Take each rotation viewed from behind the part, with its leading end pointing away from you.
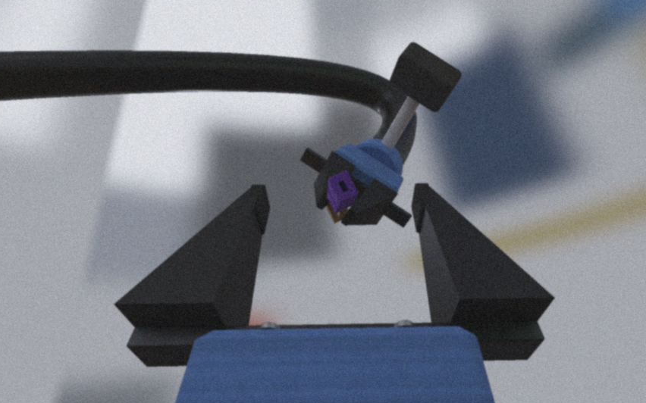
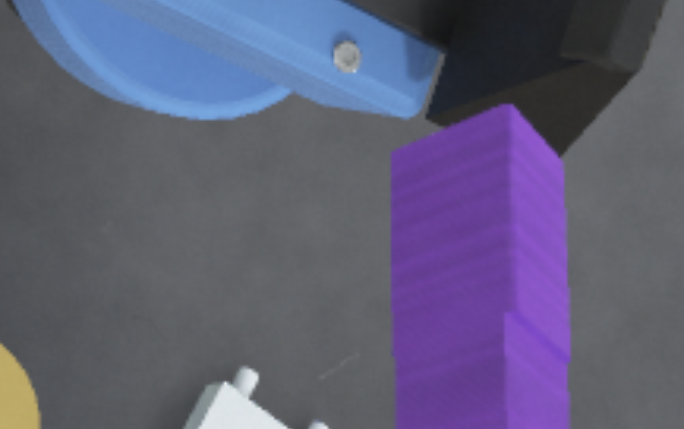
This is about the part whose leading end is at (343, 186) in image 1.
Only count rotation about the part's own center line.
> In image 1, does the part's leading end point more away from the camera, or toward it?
Toward

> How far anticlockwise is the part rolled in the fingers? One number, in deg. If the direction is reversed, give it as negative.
30

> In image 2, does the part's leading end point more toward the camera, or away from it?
Away
